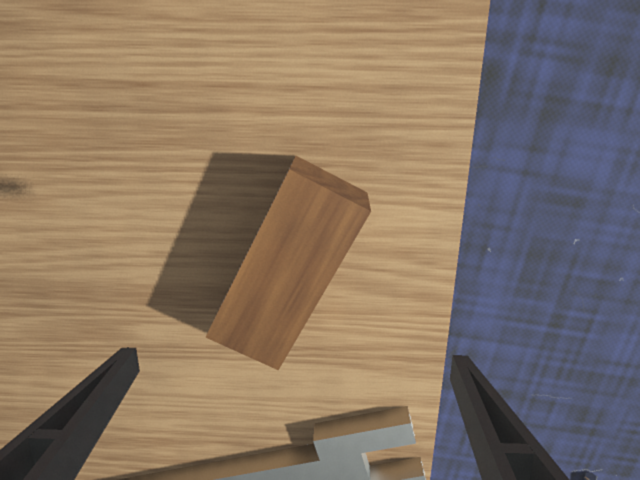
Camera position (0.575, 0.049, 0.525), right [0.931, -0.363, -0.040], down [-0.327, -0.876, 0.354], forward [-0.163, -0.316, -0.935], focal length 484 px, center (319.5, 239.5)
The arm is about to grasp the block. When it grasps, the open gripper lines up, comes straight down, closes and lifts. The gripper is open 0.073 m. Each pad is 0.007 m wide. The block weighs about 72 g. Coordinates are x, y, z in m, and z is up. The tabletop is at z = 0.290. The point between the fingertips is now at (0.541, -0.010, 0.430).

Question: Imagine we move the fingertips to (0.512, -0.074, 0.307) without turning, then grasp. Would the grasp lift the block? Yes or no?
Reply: No

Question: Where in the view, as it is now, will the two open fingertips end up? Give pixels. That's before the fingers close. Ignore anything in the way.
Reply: (240, 336) and (380, 339)
